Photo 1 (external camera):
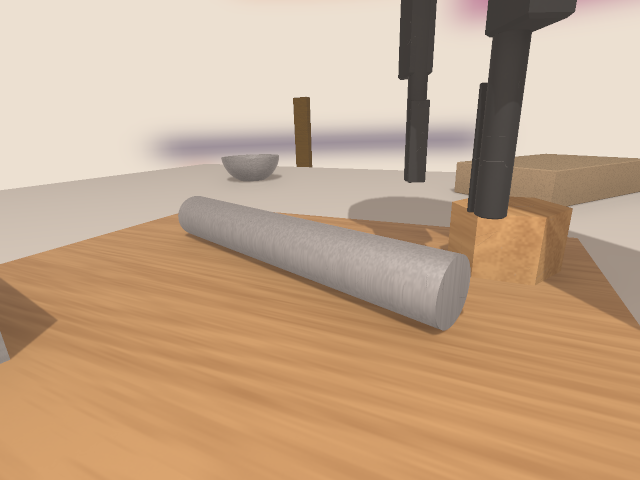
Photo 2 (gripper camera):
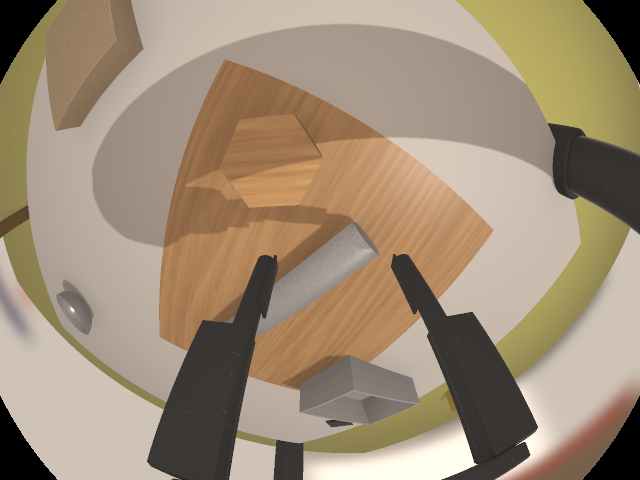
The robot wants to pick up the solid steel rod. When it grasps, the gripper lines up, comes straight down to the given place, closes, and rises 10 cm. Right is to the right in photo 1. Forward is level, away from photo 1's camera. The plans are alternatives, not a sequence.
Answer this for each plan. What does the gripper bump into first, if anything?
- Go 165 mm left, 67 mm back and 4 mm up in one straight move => Nothing
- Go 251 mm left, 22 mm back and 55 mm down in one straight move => The tray
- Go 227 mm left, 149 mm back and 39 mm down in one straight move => The tray
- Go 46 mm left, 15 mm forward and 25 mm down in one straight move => Nothing
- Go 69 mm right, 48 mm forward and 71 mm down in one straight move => The hexagonal wooden block
